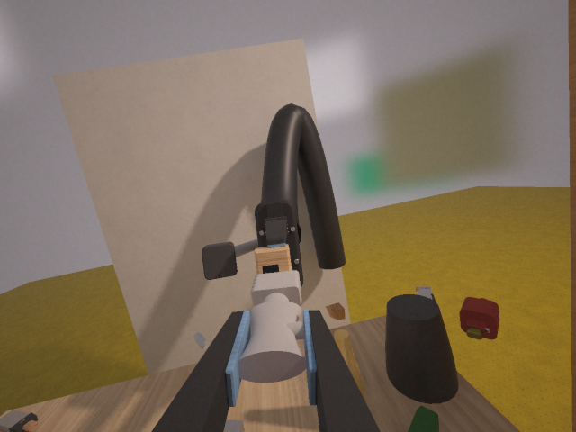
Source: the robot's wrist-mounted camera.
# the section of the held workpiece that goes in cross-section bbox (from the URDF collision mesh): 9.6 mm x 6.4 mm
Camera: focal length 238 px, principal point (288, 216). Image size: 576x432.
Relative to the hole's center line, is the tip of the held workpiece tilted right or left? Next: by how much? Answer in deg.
Right, 2°
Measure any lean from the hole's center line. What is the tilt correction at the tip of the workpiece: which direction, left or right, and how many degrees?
Left, 2°
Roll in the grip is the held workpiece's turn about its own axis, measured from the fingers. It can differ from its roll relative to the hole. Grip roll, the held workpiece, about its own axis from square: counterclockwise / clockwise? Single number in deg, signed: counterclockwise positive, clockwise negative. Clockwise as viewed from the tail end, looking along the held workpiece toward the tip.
5
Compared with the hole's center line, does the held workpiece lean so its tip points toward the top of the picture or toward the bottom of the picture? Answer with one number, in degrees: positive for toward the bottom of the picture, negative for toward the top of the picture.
-12
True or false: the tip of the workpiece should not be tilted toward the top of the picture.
True
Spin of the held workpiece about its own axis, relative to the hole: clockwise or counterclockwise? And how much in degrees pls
0°
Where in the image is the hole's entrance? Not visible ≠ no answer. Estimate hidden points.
(270, 270)
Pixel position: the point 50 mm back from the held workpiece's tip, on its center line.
(272, 341)
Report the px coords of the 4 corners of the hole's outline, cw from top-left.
(262, 266), (278, 263), (279, 275), (263, 277)
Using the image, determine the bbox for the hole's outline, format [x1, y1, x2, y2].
[262, 263, 279, 277]
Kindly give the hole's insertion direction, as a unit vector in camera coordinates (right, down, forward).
[-0.04, 0.00, 1.00]
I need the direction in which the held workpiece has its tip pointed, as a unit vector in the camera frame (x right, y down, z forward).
[0.00, -0.20, 0.98]
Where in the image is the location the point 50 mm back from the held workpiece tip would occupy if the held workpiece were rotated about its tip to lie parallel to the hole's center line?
(277, 314)
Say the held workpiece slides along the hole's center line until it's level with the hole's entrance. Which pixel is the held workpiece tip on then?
(278, 269)
